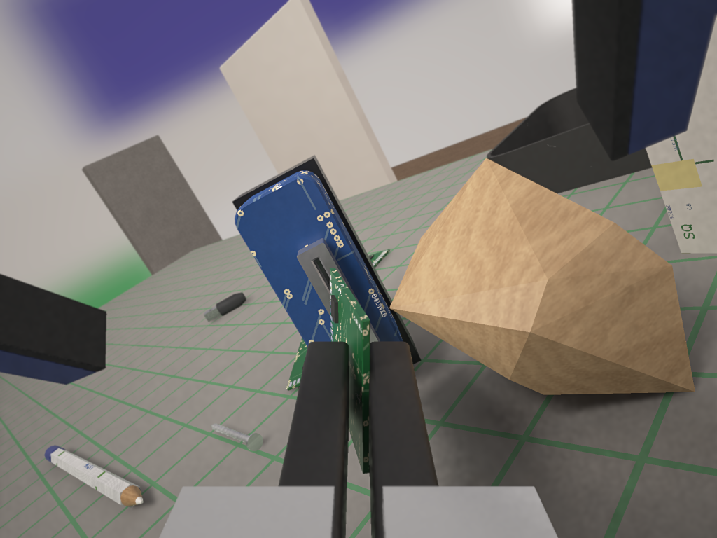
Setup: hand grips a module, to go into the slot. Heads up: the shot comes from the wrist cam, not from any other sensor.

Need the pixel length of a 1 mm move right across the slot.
3.2
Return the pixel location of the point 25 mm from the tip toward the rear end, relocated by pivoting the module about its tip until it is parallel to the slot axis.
(335, 360)
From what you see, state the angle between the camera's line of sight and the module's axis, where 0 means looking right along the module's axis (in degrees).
19
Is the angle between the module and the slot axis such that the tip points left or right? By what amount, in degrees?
7° left
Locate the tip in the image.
(333, 322)
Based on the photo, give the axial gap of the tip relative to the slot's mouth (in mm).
12
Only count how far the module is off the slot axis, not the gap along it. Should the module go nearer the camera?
Yes
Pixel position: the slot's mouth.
(340, 304)
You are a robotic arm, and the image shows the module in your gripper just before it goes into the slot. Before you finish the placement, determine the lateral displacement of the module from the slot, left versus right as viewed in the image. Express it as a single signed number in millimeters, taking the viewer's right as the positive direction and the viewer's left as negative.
-2 mm
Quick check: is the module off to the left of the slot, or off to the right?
It's off to the left.
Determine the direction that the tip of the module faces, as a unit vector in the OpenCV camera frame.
[-0.17, -0.19, 0.97]
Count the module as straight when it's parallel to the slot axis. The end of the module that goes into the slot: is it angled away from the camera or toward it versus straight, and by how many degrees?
Away from the camera, 4°
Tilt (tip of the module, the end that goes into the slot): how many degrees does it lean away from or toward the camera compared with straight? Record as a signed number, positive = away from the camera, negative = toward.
4°
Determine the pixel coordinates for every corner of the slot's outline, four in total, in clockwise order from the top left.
(312, 261), (318, 258), (366, 344), (361, 347)
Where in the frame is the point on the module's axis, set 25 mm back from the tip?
(346, 352)
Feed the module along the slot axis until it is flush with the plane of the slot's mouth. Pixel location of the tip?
(332, 307)
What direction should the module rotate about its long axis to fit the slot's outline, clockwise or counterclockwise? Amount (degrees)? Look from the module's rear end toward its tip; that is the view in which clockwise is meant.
27° counterclockwise
